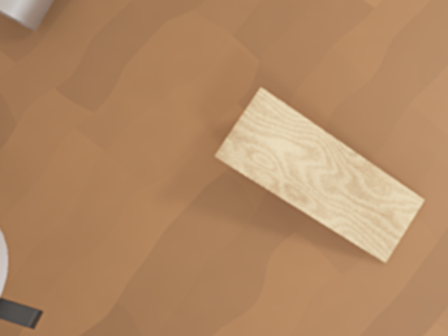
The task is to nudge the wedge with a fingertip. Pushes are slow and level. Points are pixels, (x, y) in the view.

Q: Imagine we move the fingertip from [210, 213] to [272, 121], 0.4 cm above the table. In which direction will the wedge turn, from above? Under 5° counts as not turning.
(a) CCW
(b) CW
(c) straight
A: b
